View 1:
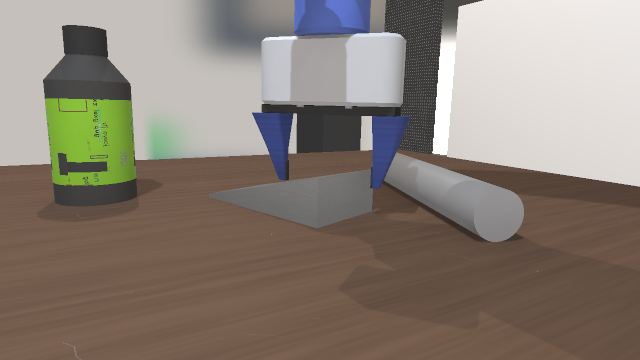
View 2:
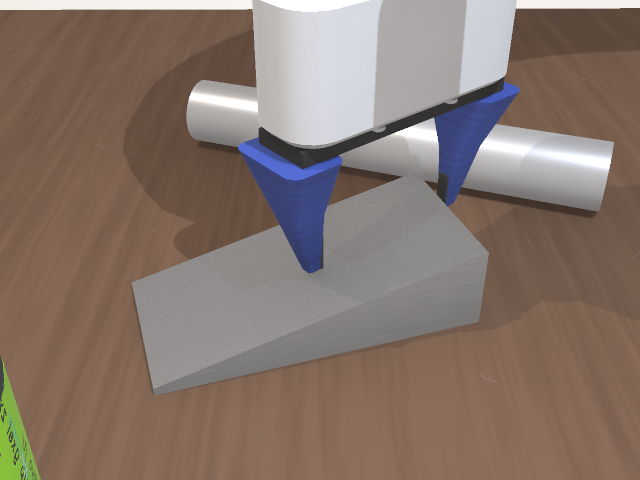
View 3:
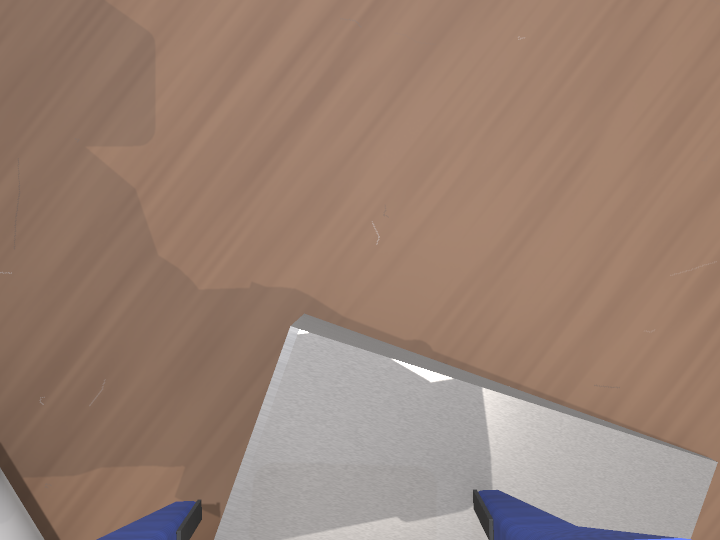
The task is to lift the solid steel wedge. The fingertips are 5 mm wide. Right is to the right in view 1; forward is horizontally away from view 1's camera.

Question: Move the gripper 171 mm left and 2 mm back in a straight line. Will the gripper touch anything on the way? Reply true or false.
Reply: true
